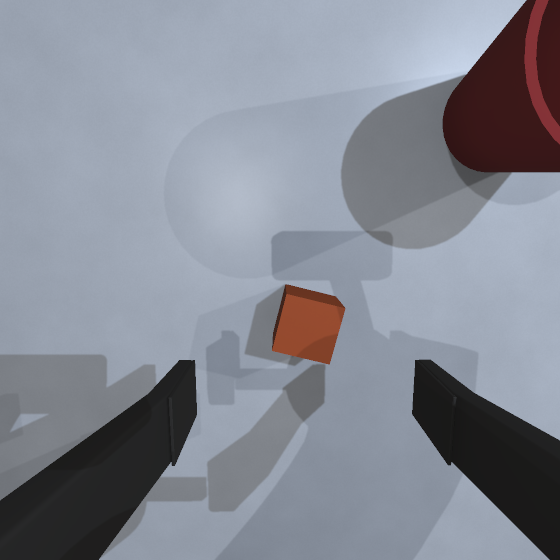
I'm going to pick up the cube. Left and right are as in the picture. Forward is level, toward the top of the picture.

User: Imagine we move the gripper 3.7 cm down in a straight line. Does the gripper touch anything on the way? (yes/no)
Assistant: no
